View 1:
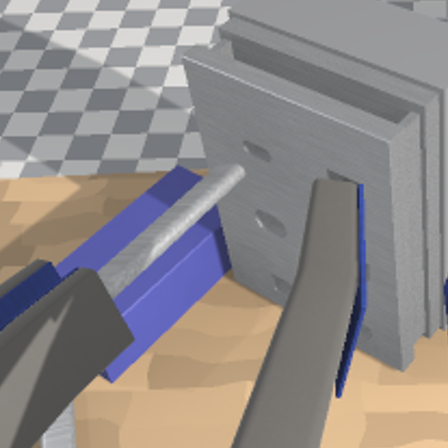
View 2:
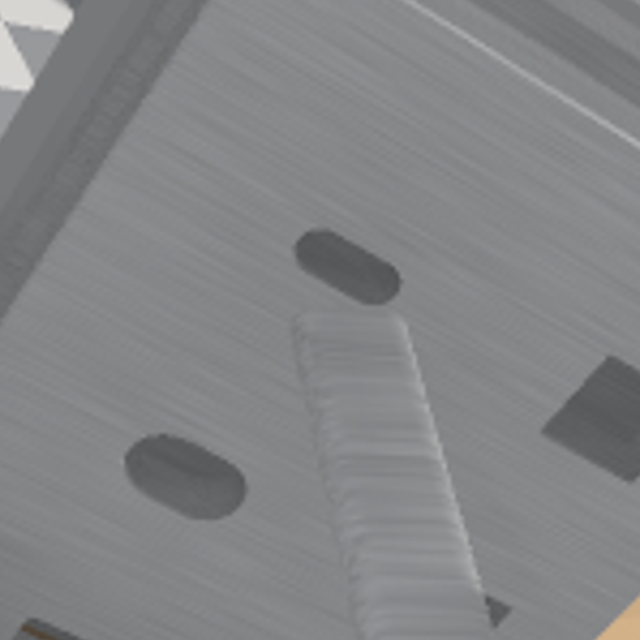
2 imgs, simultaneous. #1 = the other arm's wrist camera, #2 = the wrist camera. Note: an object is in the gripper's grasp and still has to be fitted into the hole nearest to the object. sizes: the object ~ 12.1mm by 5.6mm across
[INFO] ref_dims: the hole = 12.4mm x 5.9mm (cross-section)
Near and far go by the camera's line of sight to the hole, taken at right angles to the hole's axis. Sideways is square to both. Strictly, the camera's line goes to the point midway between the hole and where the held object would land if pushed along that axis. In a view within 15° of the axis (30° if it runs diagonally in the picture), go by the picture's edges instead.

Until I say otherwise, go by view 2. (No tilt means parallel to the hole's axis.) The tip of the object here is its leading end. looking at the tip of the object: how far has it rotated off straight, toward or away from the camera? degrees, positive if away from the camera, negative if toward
+3°
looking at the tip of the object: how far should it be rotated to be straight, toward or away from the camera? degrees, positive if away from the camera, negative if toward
-3°
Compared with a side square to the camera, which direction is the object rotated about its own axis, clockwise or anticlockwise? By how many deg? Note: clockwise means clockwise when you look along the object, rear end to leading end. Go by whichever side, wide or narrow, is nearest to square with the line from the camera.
21 deg clockwise
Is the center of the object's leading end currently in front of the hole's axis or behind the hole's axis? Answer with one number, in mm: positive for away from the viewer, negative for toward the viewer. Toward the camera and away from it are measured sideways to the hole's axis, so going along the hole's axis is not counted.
-1
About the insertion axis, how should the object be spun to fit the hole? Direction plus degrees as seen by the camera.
CW 23°
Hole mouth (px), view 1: (256, 151)
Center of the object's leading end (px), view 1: (230, 171)
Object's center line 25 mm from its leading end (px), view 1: (183, 214)
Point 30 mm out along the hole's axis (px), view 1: (195, 205)
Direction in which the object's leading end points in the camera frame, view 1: [0.48, -0.53, 0.69]
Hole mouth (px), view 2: (347, 268)
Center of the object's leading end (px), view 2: (348, 332)
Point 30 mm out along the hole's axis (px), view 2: (337, 446)
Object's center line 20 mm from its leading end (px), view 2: (377, 449)
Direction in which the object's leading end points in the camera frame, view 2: [-0.15, -0.67, 0.73]
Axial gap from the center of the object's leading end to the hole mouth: 13 mm
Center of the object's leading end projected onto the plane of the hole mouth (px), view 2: (352, 260)
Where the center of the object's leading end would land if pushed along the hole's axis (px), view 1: (256, 148)
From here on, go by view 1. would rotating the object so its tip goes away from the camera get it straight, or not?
no
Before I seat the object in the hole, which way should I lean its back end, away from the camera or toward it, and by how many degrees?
Away from the camera, by 10 degrees.
